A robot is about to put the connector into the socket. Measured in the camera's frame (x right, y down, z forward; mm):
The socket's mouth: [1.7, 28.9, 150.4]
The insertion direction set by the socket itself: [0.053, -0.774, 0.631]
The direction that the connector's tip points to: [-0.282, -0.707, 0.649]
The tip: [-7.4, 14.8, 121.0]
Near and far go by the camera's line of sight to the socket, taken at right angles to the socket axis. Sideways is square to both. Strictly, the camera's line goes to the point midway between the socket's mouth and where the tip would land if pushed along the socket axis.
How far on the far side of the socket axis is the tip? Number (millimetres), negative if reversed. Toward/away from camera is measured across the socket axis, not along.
-31.2

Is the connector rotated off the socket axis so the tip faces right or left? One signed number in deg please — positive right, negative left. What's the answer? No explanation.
-19

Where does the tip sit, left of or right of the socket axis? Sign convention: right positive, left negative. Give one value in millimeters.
-10.4

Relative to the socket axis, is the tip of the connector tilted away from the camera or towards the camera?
away
